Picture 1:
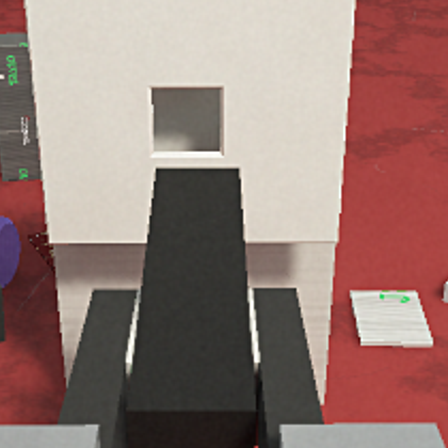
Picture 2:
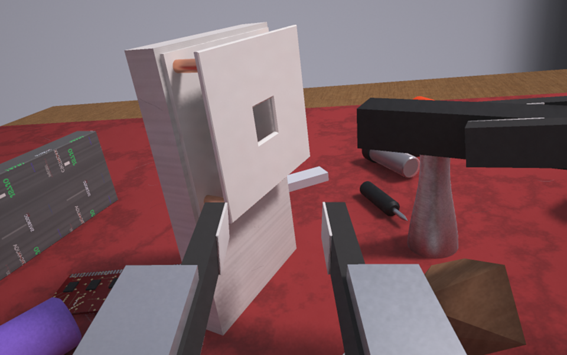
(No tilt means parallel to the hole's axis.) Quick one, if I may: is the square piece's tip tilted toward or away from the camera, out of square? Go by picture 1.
Toward

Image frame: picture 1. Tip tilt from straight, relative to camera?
2° toward the camera.

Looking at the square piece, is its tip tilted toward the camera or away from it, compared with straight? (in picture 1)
toward

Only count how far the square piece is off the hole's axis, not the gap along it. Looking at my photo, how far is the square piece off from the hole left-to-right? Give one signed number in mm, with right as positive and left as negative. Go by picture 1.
+3 mm

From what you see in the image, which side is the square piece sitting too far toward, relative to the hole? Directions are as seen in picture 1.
The right
